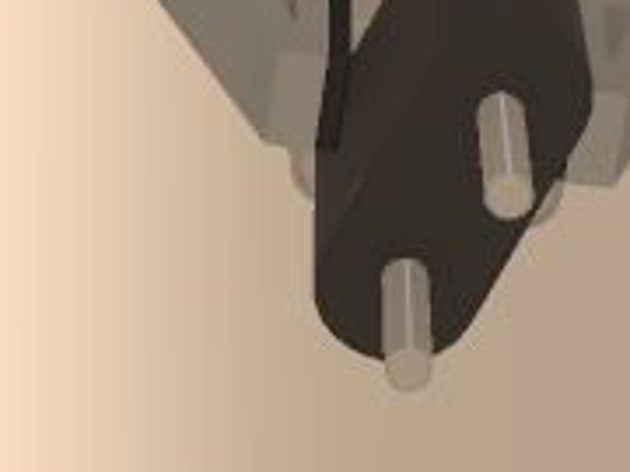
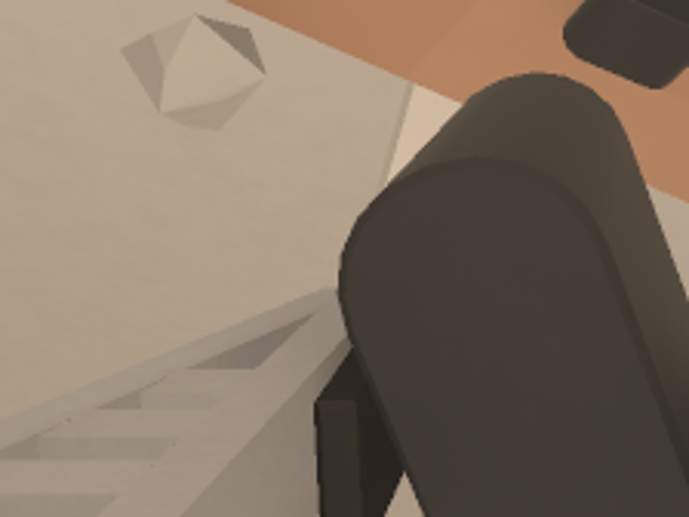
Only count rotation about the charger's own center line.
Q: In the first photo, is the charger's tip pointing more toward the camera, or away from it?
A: Toward
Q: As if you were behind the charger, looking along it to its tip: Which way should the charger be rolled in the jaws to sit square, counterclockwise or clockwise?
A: Clockwise
